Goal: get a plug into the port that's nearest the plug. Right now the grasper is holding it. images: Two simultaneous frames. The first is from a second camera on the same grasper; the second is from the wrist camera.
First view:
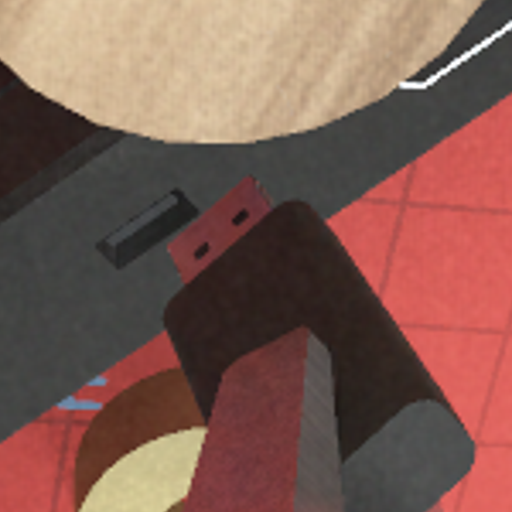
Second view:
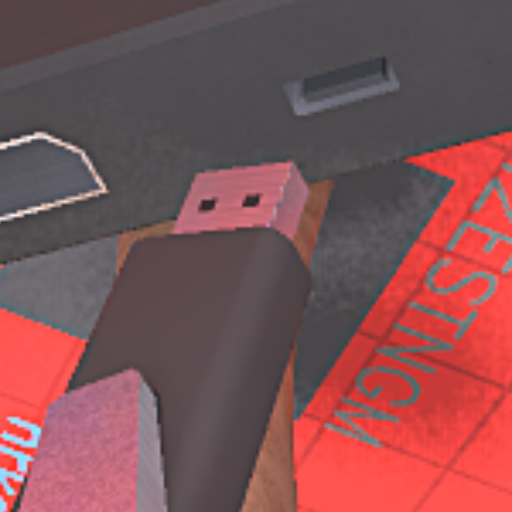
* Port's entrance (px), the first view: (147, 229)
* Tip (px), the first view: (219, 222)
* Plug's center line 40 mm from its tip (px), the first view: (342, 447)
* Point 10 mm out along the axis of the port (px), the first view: (151, 284)
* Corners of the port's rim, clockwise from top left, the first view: (93, 245), (177, 187), (201, 213), (118, 271)
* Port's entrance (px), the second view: (340, 86)
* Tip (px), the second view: (252, 181)
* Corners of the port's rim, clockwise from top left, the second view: (281, 85), (384, 55), (400, 88), (298, 116)
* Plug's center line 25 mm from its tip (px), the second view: (181, 364)
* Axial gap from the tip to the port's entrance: 10.0 mm
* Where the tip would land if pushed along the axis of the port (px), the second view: (259, 122)
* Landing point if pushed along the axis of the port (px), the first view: (211, 169)
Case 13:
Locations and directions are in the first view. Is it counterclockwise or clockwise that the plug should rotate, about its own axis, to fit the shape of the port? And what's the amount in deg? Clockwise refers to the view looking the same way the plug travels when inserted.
0°
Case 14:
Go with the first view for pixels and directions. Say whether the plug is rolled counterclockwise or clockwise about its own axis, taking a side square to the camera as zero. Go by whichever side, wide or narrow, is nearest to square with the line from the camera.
Counterclockwise
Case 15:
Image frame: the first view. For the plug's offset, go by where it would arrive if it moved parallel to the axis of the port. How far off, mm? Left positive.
-8.1 mm
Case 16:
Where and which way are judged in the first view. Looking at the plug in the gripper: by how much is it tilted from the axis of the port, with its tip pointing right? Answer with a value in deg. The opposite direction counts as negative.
-11
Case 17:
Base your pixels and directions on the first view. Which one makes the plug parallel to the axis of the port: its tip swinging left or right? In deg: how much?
Right, 11°
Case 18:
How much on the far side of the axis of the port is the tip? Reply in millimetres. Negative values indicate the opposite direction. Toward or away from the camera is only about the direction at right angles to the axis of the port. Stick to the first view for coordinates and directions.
-6.9
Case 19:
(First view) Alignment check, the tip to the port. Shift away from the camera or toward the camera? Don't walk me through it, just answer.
Away
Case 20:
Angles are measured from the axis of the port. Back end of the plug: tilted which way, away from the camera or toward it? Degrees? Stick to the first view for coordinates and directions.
Toward the camera, 6°
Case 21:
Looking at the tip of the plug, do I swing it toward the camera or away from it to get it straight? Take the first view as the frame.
Toward
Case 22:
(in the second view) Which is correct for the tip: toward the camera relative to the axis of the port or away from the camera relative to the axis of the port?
Away
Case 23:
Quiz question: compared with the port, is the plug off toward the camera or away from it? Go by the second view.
Away from it
